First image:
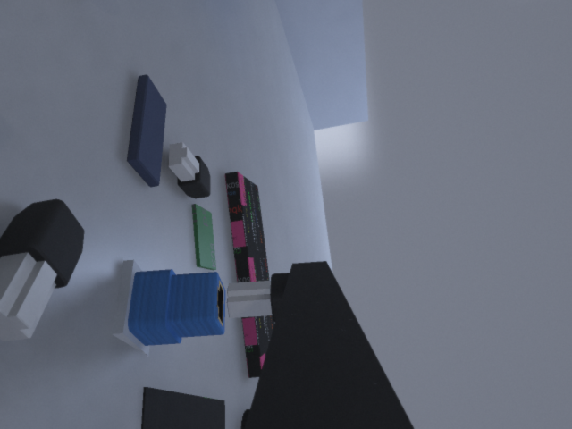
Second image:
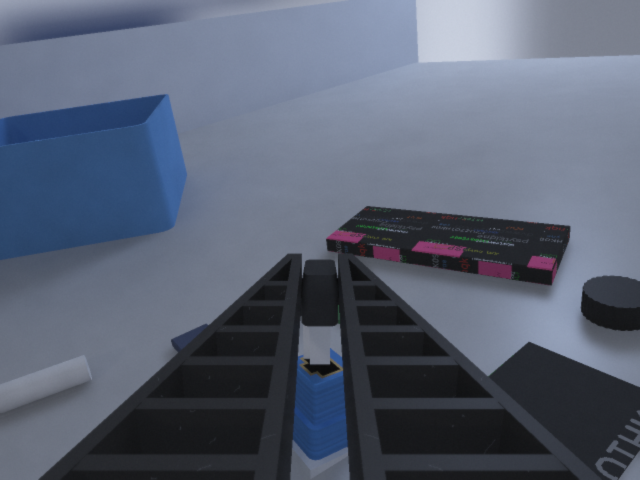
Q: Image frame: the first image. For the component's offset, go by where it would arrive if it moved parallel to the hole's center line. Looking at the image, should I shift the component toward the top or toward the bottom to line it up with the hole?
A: Shift it toward the bottom of the image.
